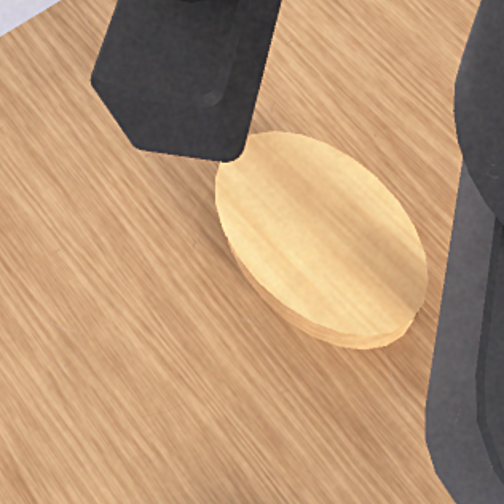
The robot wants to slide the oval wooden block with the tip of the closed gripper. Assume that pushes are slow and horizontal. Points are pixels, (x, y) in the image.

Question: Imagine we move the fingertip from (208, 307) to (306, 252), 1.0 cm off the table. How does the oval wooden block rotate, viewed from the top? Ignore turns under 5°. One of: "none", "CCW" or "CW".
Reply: none
